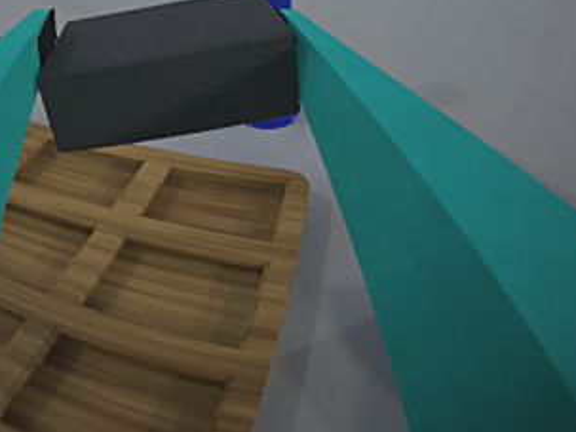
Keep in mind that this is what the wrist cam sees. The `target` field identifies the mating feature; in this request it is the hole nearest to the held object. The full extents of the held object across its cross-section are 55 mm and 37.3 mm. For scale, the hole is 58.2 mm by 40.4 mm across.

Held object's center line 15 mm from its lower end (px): (165, 45)

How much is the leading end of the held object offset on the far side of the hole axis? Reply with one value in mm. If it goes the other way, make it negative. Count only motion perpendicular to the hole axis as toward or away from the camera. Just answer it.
-10

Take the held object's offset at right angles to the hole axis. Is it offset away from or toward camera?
Toward

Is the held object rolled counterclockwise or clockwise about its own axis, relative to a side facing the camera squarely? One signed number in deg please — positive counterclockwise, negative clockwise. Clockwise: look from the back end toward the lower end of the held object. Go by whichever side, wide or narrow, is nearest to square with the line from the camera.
-3
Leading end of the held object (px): (175, 99)
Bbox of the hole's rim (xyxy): [79, 232, 265, 345]

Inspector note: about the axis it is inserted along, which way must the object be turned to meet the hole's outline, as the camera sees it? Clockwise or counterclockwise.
clockwise

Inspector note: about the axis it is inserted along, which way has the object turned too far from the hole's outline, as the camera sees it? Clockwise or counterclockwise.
counterclockwise

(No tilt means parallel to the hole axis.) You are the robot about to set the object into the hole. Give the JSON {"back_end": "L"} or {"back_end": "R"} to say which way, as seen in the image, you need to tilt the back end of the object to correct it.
{"back_end": "R"}

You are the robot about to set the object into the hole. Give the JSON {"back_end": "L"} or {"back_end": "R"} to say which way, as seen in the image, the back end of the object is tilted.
{"back_end": "L"}
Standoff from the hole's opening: 84 mm
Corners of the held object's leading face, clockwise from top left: (83, 86), (263, 54), (295, 113), (64, 152)
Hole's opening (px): (175, 284)
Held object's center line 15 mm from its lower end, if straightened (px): (174, 45)
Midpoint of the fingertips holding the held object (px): (165, 23)
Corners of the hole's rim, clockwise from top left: (125, 232), (265, 262), (239, 345), (79, 301)
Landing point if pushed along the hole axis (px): (177, 305)
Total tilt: 9 degrees
